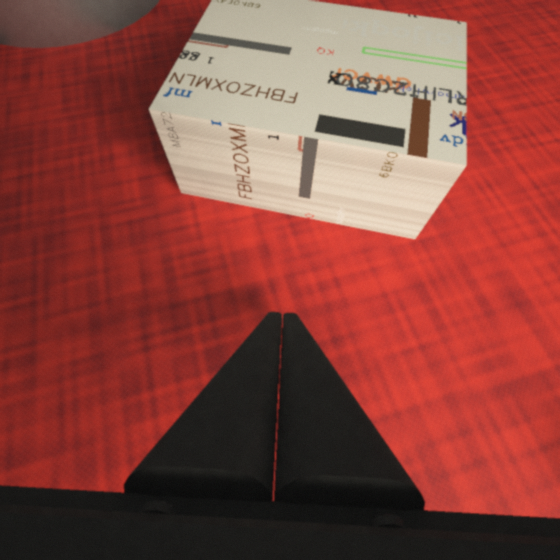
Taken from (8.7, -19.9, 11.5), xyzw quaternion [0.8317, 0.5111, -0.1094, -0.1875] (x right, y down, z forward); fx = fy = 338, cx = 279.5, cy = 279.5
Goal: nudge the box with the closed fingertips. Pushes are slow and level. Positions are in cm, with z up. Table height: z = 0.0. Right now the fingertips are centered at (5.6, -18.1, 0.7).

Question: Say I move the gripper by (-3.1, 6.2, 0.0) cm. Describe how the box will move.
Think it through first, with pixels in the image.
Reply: The push goes from (282, 320) to (384, 189).
In the image, it goes mostly up.
The center of mass is at (316, 112). Projected to the push's height, it's at (312, 138).
The push's line passes right of the center of mass.
Pushing up, right of the center of mass, turns it counterclockwise.
Answer: It slides, and turns counterclockwise by about 15° (seen from above).

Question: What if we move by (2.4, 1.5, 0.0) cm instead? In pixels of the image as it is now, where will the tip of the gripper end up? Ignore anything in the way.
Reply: (357, 363)
